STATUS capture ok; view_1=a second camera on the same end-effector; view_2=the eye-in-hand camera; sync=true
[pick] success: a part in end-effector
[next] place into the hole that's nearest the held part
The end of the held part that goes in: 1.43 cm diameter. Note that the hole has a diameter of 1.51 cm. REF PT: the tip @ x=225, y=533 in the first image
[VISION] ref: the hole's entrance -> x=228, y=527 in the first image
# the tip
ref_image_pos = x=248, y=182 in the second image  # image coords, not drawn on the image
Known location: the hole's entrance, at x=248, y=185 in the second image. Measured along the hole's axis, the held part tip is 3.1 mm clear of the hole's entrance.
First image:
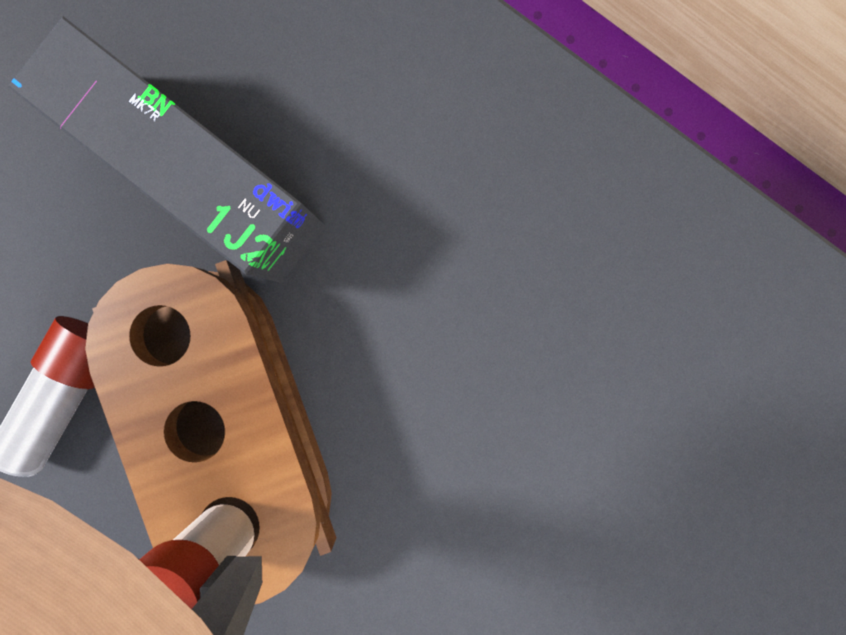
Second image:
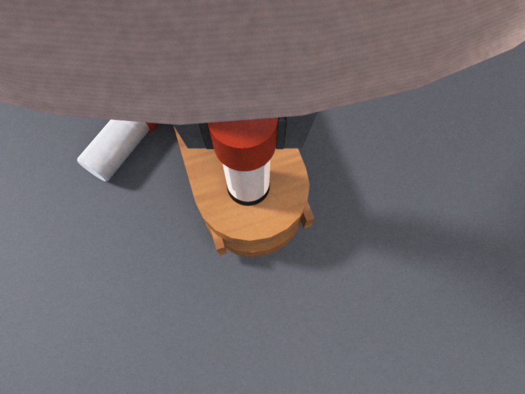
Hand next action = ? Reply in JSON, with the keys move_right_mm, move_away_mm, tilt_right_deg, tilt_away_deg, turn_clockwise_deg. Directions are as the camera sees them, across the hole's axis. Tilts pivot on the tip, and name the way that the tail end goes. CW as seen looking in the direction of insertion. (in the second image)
{"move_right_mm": -0.1, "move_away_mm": 0.3, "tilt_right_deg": 0, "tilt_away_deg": 0, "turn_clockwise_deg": 0}
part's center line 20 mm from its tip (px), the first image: x=194, y=566
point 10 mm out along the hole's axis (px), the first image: x=215, y=542
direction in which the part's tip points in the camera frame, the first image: [0.00, 0.00, 1.00]
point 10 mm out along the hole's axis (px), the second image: x=247, y=173
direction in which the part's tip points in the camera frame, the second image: [0.00, 0.35, 0.94]
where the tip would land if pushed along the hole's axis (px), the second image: x=248, y=186
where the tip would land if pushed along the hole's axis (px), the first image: x=229, y=528
